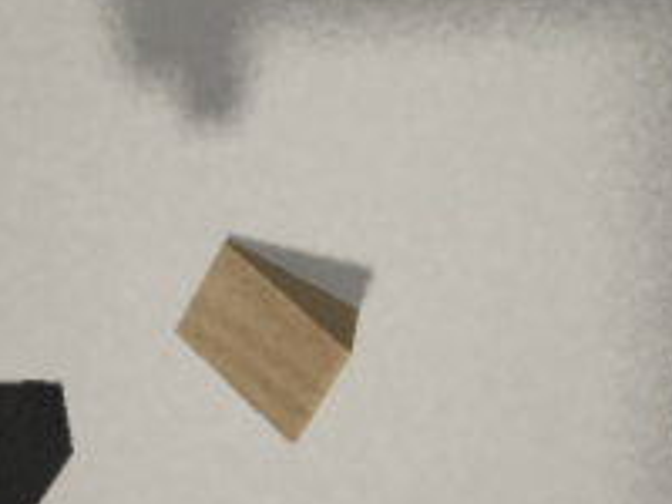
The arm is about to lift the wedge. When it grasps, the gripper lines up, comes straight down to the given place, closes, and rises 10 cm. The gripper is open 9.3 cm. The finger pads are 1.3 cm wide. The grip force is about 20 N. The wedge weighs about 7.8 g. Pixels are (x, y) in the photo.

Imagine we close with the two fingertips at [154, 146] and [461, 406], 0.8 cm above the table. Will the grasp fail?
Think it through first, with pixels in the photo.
Way in: clear.
The fingers overlap it by 1.6 cm from their tips.
They meet a corner or a slope.
That's too steep for friction to hold.
Answer: Yes
